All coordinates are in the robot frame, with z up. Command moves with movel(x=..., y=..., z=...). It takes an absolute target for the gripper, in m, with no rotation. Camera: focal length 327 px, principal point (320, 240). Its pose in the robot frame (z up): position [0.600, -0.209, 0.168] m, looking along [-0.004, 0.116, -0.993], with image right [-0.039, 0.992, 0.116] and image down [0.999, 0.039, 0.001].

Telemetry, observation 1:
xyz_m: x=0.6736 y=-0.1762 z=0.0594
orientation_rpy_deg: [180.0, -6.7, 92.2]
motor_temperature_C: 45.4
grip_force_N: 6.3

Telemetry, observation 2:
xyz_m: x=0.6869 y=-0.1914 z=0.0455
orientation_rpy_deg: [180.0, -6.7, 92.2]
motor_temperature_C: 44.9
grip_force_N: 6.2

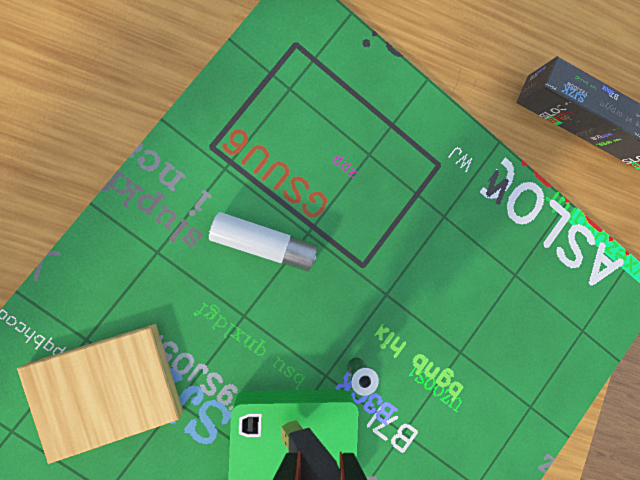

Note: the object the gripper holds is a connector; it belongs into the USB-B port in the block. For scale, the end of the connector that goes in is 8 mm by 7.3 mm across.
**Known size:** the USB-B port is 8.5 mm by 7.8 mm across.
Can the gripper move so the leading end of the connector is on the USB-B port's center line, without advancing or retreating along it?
movel(x=0.6873, y=-0.2092, z=0.0455)
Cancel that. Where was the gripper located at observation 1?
x=0.6736 y=-0.1762 z=0.0594
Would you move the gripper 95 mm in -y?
movel(x=0.6869, y=-0.2864, z=0.0455)
